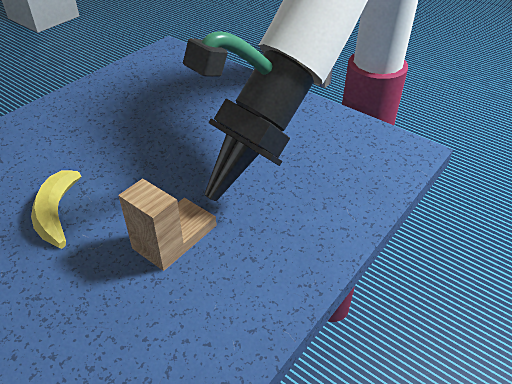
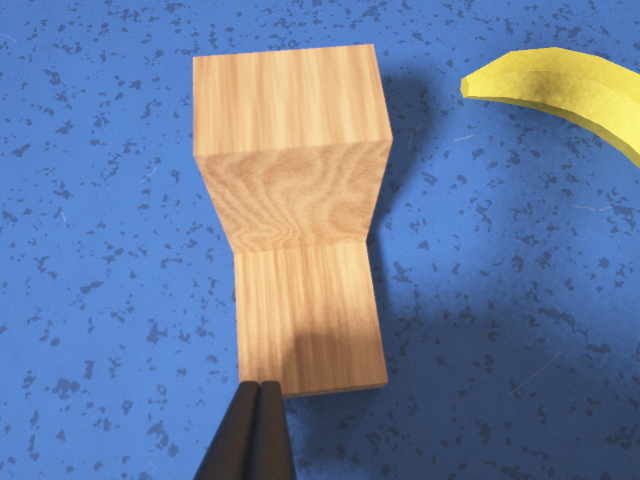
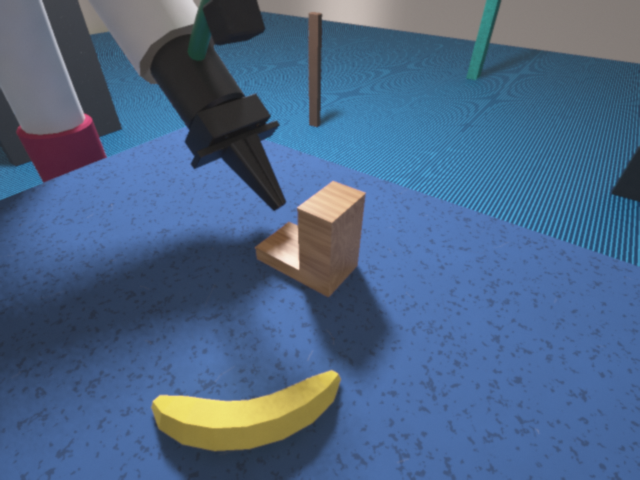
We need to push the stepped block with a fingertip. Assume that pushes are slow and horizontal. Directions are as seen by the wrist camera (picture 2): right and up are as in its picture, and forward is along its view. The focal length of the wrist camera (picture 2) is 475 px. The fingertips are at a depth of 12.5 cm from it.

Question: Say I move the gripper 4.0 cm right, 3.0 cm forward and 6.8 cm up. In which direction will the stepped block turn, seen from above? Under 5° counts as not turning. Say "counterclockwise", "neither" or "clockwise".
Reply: counterclockwise

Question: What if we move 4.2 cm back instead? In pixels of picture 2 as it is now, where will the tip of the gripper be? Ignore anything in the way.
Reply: [231, 475]

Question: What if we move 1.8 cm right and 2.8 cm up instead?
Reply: [329, 289]
